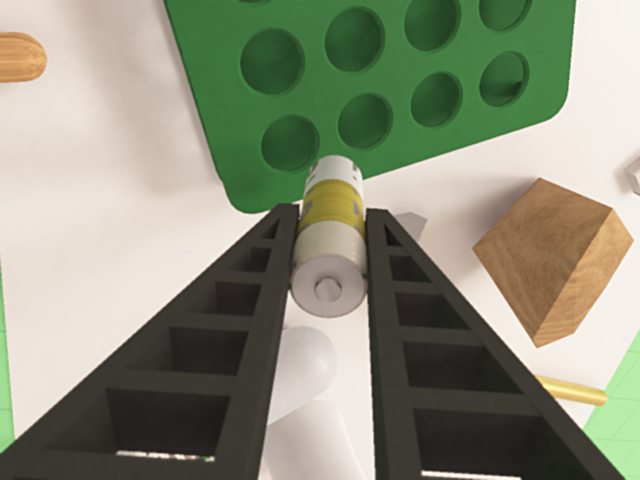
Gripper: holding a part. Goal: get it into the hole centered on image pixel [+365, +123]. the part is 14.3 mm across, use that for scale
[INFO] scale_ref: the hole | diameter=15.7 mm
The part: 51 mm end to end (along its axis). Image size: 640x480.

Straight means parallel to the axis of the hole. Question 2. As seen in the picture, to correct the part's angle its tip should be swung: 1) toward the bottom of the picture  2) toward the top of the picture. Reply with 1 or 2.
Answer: 2
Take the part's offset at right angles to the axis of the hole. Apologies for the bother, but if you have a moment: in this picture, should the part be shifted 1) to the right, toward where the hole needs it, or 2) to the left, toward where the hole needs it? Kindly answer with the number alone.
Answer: 1
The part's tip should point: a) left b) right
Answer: a
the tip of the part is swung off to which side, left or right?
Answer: right
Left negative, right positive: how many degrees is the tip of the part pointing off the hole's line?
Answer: 21.3°
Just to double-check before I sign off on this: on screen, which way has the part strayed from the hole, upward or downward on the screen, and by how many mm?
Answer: Downward, 9.8 mm
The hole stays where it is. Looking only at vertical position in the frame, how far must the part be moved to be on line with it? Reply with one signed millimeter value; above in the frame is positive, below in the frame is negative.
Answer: +9.8 mm
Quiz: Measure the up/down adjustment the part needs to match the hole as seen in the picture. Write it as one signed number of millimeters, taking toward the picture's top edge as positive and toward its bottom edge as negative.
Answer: +9.8 mm
